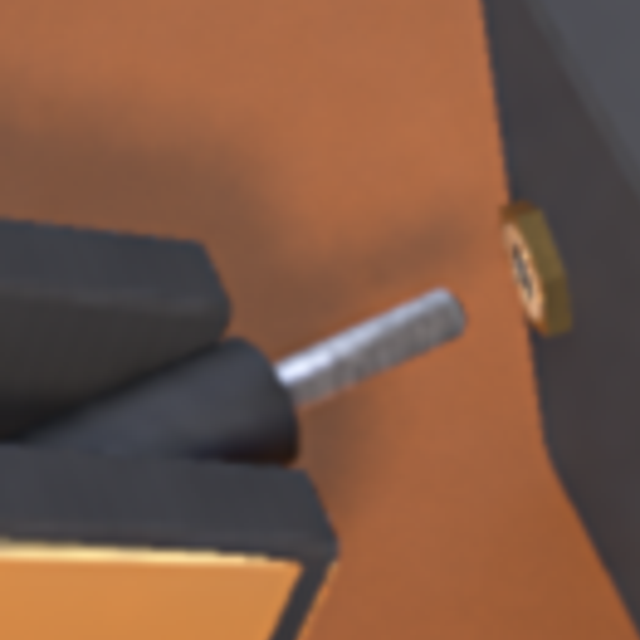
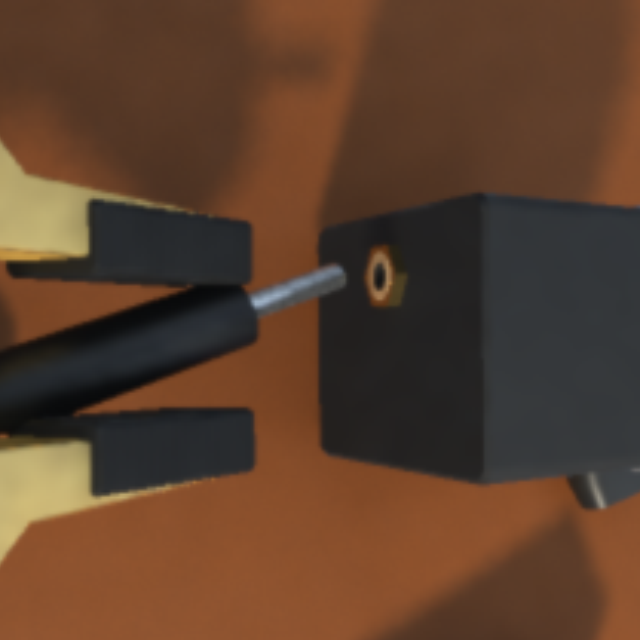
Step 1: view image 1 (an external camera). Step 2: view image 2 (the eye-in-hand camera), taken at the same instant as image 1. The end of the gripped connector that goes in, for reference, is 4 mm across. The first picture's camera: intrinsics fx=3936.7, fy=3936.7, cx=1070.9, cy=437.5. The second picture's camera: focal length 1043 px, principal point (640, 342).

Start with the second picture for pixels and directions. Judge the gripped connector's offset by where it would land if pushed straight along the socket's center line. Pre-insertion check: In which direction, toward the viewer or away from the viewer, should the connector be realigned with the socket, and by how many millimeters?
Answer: Toward the viewer, 2.0 mm

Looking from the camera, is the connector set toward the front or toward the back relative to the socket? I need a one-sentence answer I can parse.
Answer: It is set toward the back.

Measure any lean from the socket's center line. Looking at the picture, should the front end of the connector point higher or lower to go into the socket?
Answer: lower

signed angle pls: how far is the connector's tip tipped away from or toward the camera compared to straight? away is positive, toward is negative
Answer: +10°

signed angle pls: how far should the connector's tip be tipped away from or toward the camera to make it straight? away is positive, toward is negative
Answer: -10°

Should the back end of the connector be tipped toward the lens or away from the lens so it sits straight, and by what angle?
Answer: Away from the lens, 10°
